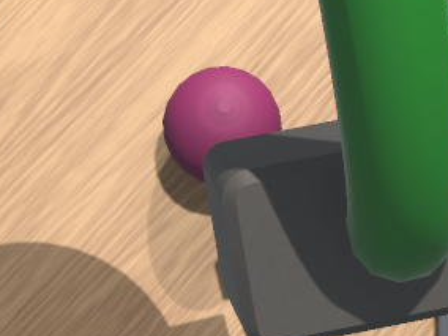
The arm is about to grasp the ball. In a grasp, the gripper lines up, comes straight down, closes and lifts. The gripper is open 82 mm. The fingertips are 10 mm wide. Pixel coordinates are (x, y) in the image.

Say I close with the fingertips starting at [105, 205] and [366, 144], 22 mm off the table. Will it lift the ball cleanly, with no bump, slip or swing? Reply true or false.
false
